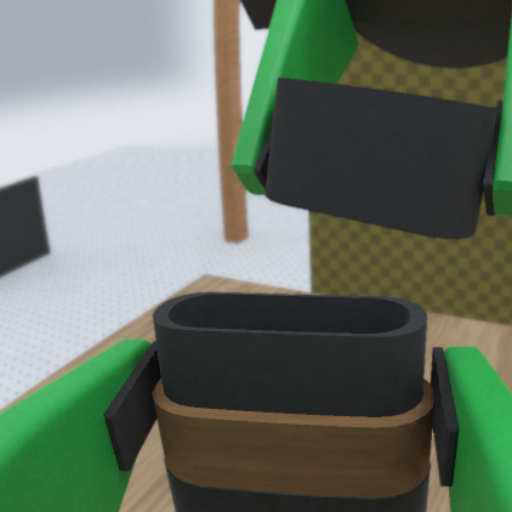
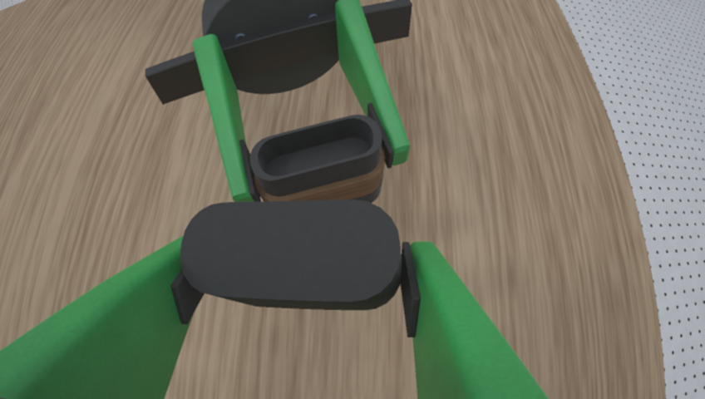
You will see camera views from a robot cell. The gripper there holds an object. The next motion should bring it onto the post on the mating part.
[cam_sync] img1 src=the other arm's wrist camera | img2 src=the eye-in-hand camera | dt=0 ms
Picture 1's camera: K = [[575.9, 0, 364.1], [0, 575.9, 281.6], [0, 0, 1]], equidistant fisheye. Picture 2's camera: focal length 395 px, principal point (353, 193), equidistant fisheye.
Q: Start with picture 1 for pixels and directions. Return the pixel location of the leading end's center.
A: (367, 212)
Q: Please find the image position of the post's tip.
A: (286, 312)
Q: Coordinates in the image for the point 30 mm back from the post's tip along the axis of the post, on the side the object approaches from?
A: (281, 122)
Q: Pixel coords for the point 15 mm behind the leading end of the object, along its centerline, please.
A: (376, 146)
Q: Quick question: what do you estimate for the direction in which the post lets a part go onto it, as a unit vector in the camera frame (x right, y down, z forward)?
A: [-0.01, 0.95, 0.33]
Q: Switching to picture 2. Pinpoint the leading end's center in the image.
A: (311, 271)
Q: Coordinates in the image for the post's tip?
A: (315, 146)
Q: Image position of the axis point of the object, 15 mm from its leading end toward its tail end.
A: (296, 260)
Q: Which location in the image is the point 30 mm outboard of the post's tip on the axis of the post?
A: (305, 90)
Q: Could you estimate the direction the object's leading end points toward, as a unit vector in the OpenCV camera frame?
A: [0.13, 0.35, 0.93]
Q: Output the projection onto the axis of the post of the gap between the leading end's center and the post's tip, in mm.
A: 8
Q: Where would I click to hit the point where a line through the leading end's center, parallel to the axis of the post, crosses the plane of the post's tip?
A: (314, 276)
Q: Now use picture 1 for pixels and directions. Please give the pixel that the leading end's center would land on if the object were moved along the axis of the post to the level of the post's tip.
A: (367, 244)
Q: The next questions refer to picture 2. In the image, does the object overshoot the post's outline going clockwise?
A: Yes.
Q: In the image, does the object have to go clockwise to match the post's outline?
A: No.
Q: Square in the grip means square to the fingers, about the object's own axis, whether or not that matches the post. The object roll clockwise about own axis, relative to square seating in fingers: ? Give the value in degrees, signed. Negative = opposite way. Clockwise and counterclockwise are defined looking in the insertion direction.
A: -0.1
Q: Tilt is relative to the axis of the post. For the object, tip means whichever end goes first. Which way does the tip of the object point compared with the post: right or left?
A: Right
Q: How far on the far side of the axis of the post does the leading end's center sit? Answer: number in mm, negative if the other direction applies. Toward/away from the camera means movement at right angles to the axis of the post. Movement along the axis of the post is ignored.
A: -42
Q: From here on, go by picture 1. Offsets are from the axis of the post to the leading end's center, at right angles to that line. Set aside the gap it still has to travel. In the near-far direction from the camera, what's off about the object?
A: It's too far from the camera.
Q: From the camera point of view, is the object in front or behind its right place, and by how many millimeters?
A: Behind, 40 mm
